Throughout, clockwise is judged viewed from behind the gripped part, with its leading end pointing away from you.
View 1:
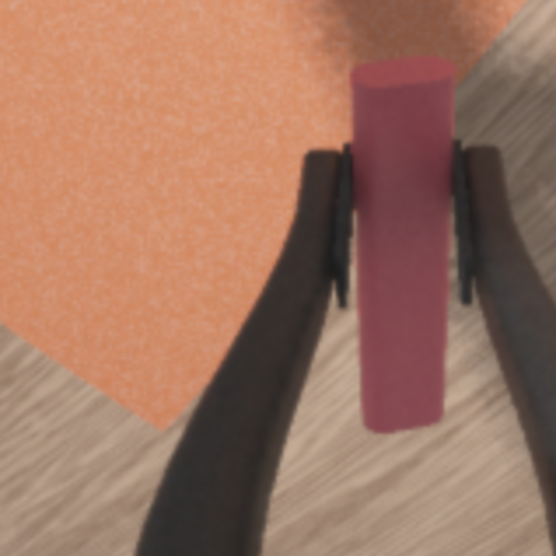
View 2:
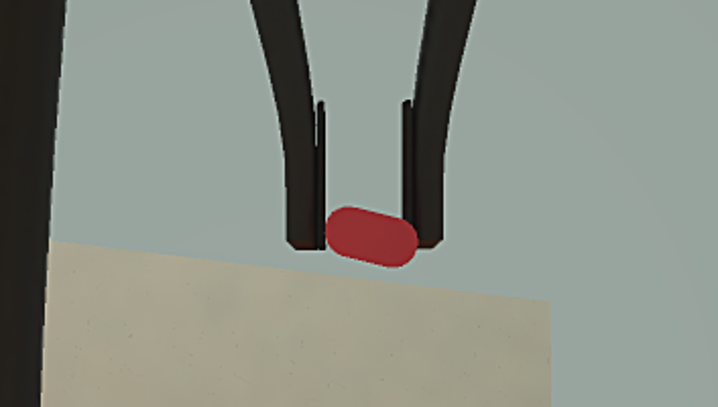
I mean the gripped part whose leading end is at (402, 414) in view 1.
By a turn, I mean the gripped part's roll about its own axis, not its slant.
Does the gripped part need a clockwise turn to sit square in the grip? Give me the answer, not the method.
Yes
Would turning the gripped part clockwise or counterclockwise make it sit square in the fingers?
Clockwise
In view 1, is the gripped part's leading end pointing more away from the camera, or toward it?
Away
